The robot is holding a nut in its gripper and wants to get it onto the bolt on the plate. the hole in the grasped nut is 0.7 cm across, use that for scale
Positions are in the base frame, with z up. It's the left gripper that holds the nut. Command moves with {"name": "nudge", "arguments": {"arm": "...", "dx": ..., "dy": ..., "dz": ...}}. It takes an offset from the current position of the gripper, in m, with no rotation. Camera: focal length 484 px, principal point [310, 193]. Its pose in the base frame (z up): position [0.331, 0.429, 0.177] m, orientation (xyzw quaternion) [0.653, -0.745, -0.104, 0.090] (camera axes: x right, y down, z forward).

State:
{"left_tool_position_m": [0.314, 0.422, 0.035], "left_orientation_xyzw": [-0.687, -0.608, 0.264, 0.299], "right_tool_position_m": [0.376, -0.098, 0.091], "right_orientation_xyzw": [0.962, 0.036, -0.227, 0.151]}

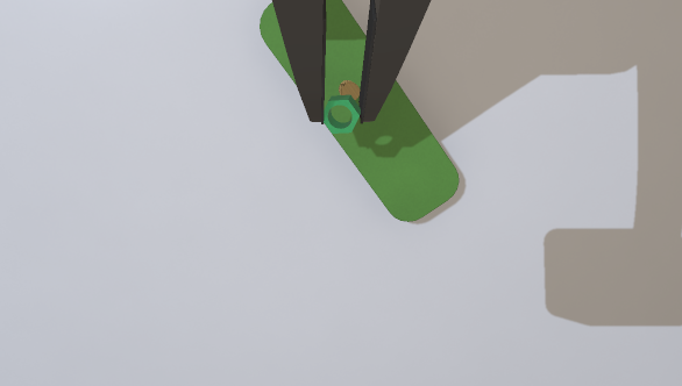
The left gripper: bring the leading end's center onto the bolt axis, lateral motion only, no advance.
{"name": "nudge", "arguments": {"arm": "left", "dx": 0.004, "dy": -0.004, "dz": 0.000}}

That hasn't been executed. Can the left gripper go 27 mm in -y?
{"name": "nudge", "arguments": {"arm": "left", "dx": 0.000, "dy": -0.027, "dz": 0.000}}
